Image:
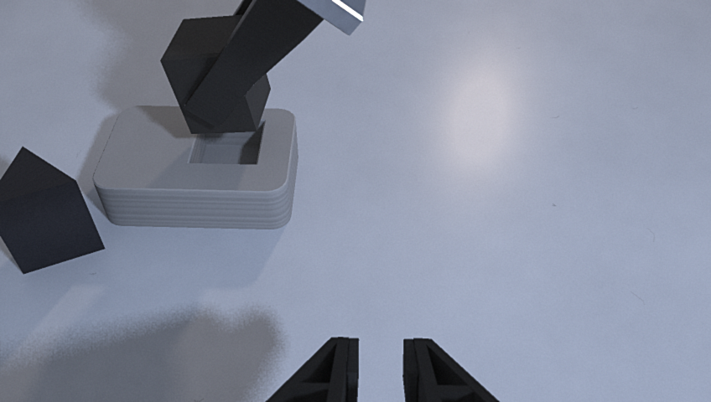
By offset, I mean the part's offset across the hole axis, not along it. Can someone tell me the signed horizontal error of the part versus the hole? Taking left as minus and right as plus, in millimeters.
+3.6 mm
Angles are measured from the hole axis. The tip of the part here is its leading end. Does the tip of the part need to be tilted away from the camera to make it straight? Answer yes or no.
yes
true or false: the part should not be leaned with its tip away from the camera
false
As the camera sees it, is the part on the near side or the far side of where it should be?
the near side
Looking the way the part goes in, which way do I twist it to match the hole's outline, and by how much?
Counterclockwise, 5°
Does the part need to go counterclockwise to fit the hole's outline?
Yes
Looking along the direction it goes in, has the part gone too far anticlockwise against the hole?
No
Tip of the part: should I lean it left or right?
Left.
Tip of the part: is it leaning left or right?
Right.
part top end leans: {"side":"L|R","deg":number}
{"side":"L","deg":8}
